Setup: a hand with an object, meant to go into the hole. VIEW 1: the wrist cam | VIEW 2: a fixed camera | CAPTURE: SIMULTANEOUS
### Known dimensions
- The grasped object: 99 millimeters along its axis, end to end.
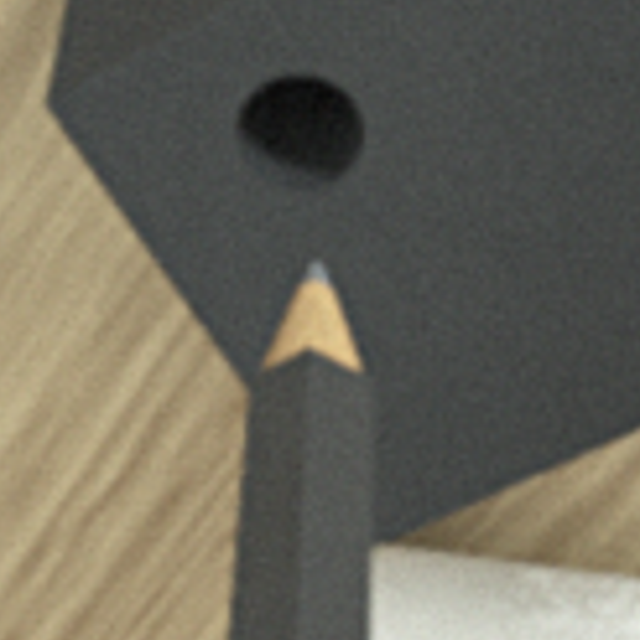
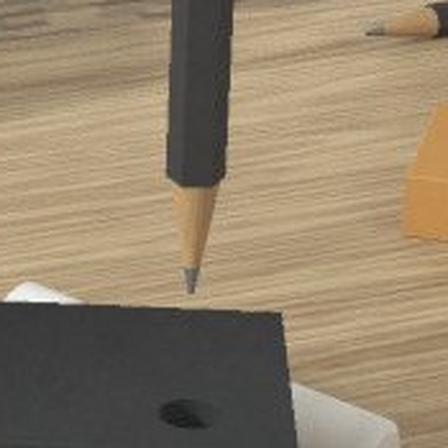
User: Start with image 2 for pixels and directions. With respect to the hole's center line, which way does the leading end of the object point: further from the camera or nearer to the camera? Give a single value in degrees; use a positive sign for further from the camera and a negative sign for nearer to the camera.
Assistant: +4
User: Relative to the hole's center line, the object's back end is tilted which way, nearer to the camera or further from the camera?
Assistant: nearer
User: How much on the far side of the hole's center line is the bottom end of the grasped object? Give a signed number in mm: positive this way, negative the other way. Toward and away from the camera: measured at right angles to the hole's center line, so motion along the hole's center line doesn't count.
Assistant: +0.8
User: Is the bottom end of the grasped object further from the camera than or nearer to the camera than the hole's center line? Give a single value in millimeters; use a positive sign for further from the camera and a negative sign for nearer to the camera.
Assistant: +0.8
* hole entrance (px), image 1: (299, 134)
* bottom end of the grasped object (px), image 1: (316, 267)
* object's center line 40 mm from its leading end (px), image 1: (304, 548)
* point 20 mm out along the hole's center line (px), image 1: (297, 252)
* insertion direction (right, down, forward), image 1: [0.00, -0.68, 0.74]
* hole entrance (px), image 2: (190, 414)
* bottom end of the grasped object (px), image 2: (190, 293)
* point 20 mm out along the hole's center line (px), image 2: (197, 307)
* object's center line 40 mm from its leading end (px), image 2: (199, 75)
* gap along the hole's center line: 22.1 mm
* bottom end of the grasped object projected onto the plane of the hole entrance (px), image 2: (183, 411)
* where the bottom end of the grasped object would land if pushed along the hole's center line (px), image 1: (317, 135)
